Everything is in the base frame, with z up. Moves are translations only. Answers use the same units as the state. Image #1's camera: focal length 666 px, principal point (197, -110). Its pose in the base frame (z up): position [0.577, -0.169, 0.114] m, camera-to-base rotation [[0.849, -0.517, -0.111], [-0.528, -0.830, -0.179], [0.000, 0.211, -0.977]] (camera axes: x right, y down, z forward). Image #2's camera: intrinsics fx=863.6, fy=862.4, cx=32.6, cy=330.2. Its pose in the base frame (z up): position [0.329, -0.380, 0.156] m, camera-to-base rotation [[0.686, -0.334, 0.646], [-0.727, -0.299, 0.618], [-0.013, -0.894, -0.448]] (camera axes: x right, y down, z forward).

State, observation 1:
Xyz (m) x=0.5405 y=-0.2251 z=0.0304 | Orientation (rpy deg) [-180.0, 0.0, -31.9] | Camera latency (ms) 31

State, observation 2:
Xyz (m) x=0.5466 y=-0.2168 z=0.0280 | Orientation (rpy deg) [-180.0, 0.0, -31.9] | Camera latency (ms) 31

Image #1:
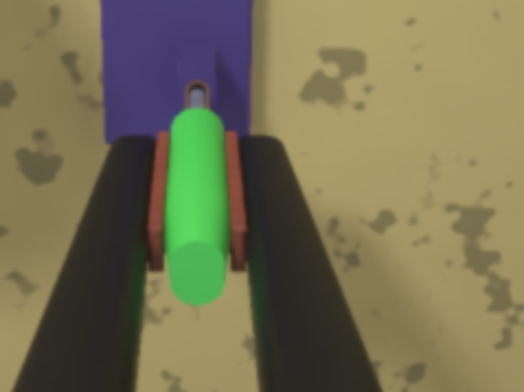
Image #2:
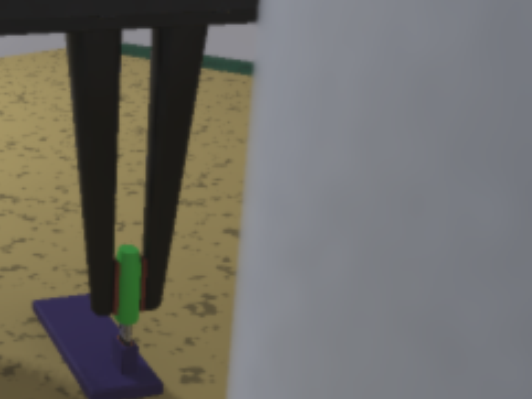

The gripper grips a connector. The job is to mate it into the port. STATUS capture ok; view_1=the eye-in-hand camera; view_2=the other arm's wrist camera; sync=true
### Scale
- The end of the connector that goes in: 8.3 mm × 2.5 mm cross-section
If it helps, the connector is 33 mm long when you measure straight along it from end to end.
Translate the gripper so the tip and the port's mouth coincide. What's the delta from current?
x=0.0000 y=0.0000 z=-0.0015
